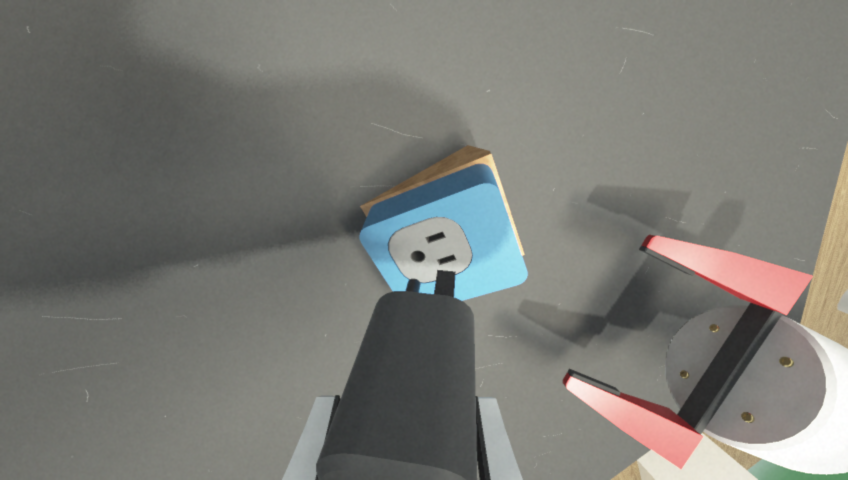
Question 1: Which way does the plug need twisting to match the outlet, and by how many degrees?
Counterclockwise, 26°
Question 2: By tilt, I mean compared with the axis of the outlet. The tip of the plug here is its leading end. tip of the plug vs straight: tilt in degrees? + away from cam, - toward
+2°
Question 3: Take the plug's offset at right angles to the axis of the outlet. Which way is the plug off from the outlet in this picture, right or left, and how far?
Right, 1 mm
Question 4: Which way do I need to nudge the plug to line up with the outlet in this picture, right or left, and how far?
Left, 1 mm
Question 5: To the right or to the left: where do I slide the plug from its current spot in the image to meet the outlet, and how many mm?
To the left, 1 mm
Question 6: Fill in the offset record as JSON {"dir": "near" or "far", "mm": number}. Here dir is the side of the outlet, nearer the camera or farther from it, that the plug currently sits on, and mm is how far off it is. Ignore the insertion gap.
{"dir": "near", "mm": 5}
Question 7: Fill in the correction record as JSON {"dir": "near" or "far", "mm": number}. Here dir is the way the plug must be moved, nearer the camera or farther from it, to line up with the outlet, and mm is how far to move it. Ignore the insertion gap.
{"dir": "far", "mm": 5}
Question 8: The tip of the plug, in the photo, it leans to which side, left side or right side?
right
